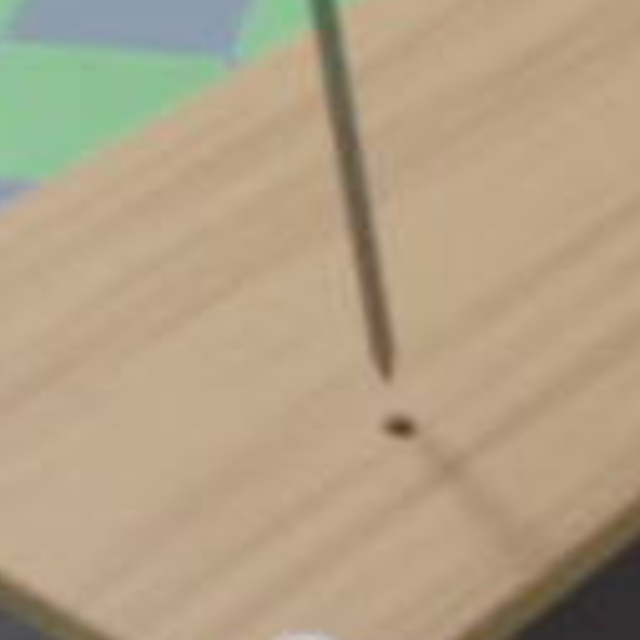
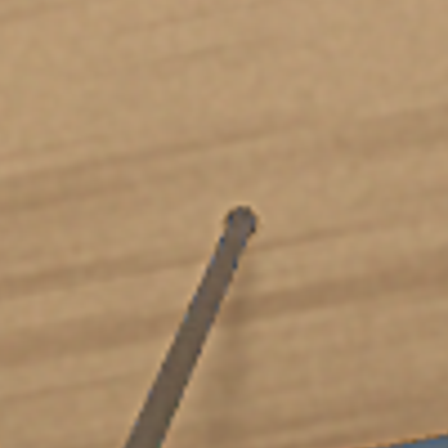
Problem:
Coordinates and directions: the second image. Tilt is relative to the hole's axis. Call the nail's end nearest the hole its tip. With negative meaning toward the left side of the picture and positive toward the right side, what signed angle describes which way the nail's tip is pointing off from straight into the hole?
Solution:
+7.3°
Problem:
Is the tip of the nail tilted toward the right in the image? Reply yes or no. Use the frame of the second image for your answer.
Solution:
yes
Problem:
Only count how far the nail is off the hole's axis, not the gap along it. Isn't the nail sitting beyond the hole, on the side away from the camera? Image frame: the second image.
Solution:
No
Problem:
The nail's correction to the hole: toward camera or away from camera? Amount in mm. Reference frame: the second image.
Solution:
Away from camera, 2.3 mm.
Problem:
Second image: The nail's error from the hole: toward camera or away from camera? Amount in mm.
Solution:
Toward camera, 2.3 mm.
